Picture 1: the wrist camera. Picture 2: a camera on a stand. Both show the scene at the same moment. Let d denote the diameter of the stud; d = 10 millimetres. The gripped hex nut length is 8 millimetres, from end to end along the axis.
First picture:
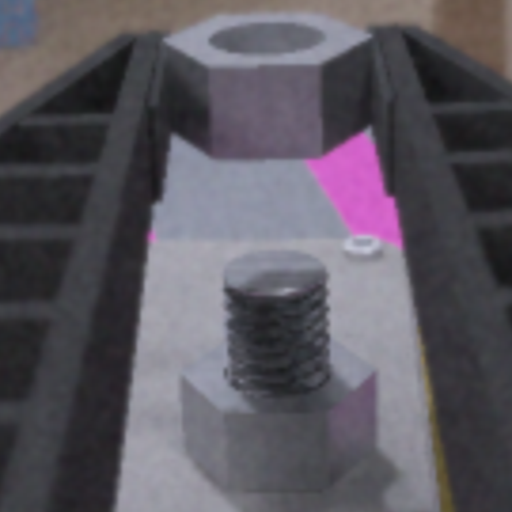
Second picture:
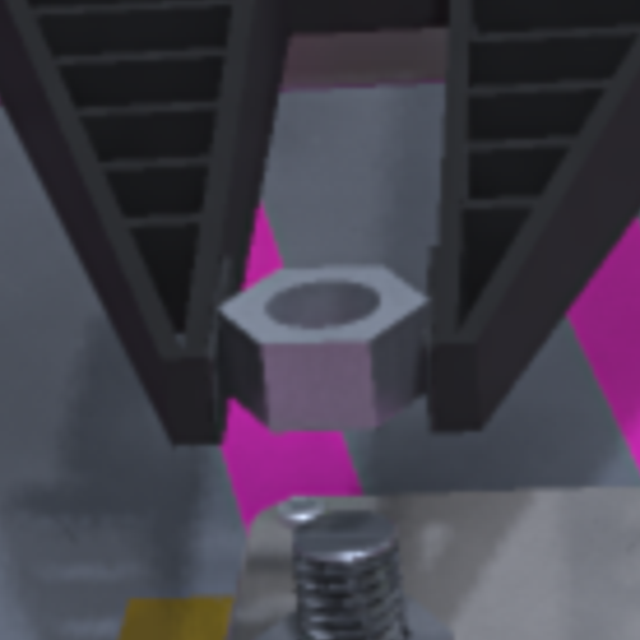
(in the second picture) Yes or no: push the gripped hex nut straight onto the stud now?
Yes. It's lined up and straight, so slide it straight on.
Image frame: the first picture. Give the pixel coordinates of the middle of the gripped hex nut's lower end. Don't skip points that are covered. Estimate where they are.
[269, 129]
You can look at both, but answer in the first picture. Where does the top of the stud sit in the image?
[274, 269]
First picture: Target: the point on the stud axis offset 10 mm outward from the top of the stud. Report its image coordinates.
[271, 167]
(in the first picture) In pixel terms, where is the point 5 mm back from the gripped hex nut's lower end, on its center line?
[268, 76]
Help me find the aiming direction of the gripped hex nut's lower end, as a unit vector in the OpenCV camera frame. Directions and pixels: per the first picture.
[0.03, 0.98, 0.19]
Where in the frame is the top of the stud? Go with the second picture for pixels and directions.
[343, 531]
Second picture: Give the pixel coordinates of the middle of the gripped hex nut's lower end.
[331, 393]
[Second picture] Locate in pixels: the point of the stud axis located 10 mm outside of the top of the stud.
[334, 430]
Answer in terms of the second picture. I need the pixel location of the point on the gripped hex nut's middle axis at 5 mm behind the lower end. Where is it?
[326, 341]
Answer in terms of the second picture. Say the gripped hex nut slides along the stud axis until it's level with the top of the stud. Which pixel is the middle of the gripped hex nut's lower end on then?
[344, 532]
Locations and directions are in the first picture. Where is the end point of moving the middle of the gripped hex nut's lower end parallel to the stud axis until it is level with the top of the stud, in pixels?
[274, 269]
